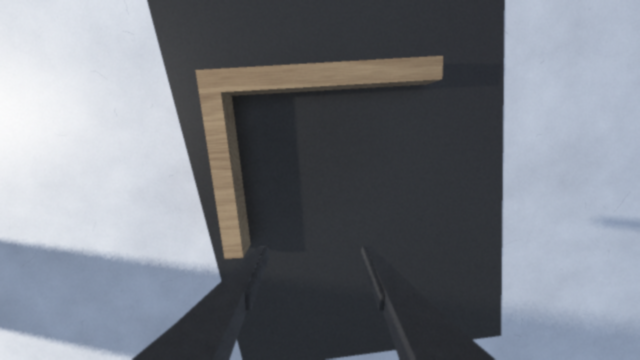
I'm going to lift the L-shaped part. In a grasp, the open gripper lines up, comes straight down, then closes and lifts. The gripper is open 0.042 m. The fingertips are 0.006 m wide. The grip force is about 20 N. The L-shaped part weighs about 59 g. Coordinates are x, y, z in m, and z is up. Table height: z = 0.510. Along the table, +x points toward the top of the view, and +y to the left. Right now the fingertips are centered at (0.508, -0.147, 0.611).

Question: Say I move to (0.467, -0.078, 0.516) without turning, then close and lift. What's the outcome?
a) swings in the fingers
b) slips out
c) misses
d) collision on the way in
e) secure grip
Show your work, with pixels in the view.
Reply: Open fingertips: (210, 241) and (259, 241)
Their height above the table: 0.006 m
Way in: clear.
The fingers overlap it by 0.016 m from their tips.
Width at the pads: 0.014 m
Once gripped, the pads press on it head-on.
Weight: about 59 g
Center of mass: (278, 122), 0.107 m horizontally from the middle of where it's gripped
The pads can hold that.
Answer: e
